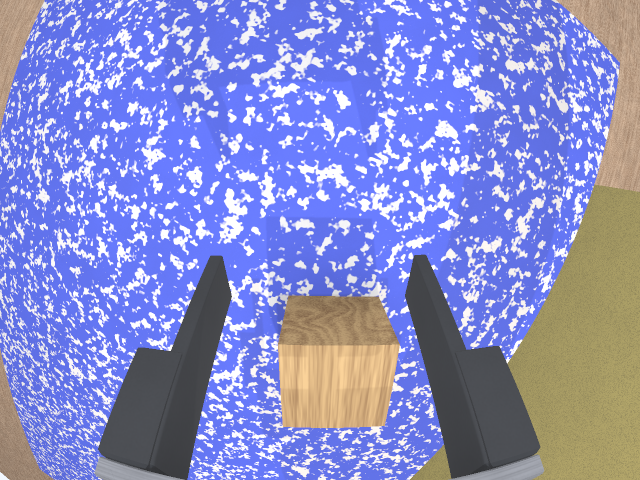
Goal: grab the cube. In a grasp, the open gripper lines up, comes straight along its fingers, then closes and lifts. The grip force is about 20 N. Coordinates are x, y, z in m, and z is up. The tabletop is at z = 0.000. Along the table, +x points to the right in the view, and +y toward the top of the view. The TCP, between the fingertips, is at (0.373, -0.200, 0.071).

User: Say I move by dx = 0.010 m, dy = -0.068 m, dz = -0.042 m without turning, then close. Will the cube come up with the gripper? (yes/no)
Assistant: yes
